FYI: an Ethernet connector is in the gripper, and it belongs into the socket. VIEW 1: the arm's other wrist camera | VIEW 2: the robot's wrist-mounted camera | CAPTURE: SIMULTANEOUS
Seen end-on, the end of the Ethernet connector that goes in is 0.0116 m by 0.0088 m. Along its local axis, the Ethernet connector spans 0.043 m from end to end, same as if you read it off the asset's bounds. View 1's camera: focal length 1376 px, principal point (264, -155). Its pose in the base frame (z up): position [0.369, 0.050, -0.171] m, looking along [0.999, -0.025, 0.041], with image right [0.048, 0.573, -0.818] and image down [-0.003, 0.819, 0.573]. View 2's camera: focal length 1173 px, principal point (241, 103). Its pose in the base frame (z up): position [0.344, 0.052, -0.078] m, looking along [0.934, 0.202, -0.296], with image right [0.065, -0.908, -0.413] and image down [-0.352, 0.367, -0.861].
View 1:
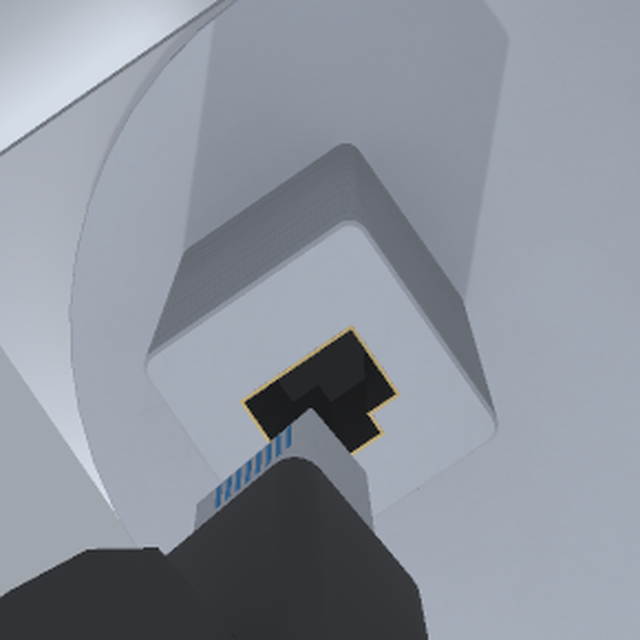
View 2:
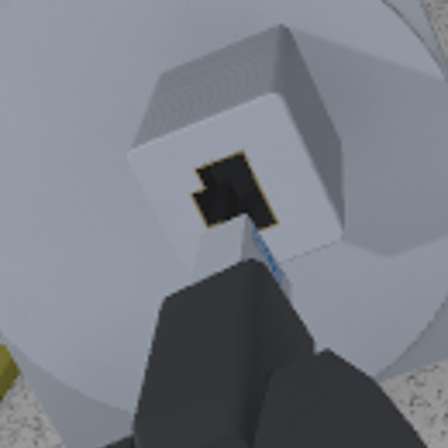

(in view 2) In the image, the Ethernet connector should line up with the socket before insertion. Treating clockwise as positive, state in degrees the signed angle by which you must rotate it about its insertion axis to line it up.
+5°

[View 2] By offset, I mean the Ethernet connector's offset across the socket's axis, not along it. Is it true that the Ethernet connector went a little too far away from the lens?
No

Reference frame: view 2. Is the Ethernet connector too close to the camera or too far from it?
Too close

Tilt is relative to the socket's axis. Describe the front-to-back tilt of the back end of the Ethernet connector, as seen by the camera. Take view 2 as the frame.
Leaning away from the camera

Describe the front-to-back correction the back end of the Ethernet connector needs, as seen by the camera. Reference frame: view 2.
Leaning toward the camera

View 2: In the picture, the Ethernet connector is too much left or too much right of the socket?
Too much right
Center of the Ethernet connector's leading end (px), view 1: (281, 486)
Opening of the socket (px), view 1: (319, 397)
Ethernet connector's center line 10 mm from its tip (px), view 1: (281, 552)
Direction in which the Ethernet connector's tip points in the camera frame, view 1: [0.01, 0.00, 1.00]
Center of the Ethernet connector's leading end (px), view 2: (246, 258)
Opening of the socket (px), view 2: (236, 196)
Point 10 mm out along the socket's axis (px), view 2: (231, 227)
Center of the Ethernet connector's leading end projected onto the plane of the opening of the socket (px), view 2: (256, 182)
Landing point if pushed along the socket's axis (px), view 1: (290, 372)
